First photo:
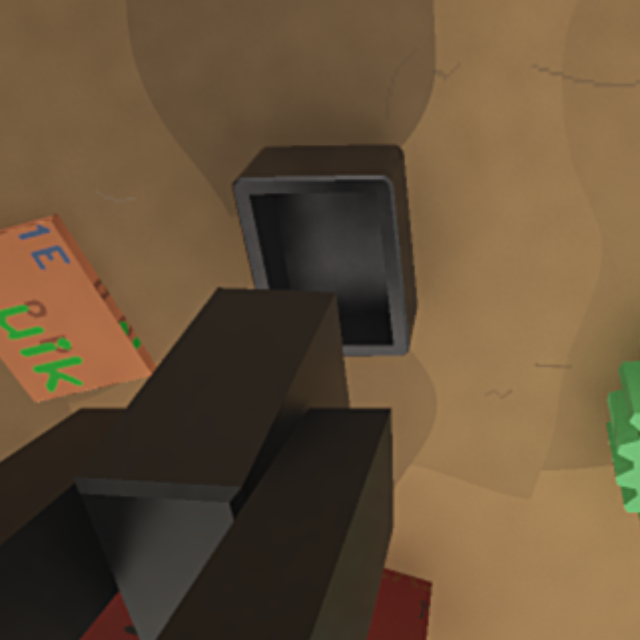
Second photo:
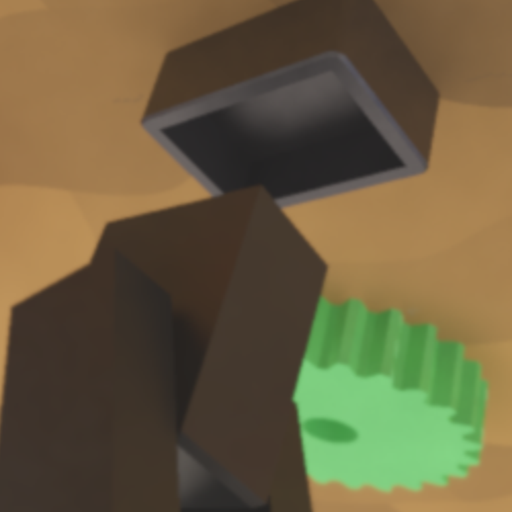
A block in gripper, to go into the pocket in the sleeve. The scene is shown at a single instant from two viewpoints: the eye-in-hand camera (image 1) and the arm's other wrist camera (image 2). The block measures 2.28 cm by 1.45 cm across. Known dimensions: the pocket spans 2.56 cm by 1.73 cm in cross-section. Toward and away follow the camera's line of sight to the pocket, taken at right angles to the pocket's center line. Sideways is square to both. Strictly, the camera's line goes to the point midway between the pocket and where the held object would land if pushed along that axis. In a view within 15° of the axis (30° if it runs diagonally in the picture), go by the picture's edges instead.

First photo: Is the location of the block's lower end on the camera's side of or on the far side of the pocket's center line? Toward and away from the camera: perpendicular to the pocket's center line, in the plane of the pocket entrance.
Far side
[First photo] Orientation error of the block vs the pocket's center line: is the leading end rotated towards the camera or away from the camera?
Towards
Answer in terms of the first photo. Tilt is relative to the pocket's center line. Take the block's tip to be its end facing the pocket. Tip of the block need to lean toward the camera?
No
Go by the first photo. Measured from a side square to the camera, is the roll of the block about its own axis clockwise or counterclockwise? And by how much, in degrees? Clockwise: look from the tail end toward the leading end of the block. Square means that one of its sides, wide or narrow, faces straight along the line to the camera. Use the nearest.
28° counterclockwise
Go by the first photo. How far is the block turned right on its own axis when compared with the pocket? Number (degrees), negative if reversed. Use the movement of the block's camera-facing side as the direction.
2
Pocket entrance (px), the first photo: (325, 274)
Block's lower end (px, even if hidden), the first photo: (291, 360)
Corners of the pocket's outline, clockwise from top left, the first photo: (248, 194), (376, 192), (394, 345), (281, 346)
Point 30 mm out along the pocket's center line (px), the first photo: (261, 423)
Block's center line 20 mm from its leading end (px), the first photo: (230, 482)
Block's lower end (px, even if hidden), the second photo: (216, 237)
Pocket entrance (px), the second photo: (280, 147)
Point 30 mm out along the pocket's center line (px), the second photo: (223, 360)
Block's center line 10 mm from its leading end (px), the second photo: (192, 307)
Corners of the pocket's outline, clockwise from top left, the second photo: (158, 129), (331, 70), (407, 166), (238, 209)
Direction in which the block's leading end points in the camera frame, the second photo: [0.28, -0.79, 0.54]
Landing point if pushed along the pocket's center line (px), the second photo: (243, 146)
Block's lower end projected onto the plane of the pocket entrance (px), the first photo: (317, 300)
